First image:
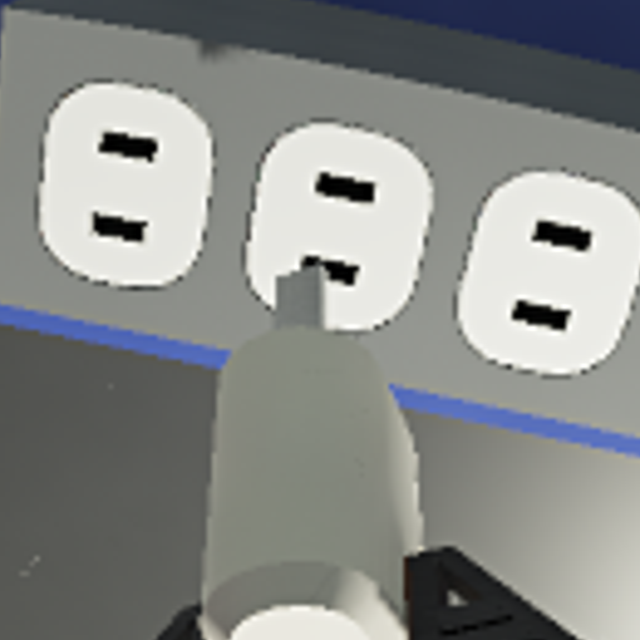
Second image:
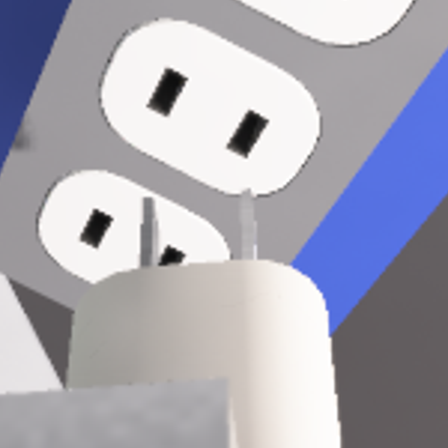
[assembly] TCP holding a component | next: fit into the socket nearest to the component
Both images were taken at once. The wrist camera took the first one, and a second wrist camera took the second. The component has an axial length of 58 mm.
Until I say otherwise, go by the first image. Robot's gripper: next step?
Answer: Swing the component's back end 9° left and 12° towards the camera, pivoting on its tip. Turn it 29° clockwise, as seen from its back end. Shift the component 4 mm towards the camera. Then slide it straight in.
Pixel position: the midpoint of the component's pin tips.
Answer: (318, 309)
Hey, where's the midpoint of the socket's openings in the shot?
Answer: (336, 229)
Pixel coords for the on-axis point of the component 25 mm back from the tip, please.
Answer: (318, 444)
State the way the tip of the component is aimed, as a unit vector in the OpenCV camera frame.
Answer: [0.01, -0.68, 0.73]
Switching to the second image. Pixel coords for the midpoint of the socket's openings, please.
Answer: (207, 113)
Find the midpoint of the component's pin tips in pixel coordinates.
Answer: (199, 210)
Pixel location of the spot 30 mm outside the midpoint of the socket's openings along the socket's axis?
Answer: (146, 256)
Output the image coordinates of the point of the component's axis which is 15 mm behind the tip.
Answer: (199, 286)
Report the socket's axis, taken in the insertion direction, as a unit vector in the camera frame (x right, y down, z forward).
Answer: [0.27, -0.70, 0.67]
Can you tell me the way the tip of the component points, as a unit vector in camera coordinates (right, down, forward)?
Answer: [0.01, -0.68, 0.73]
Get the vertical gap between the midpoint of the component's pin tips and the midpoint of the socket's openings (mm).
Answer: 18
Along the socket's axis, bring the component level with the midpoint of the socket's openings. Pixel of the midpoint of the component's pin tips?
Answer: (232, 126)
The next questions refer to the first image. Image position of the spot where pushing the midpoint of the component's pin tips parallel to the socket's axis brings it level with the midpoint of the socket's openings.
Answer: (332, 255)
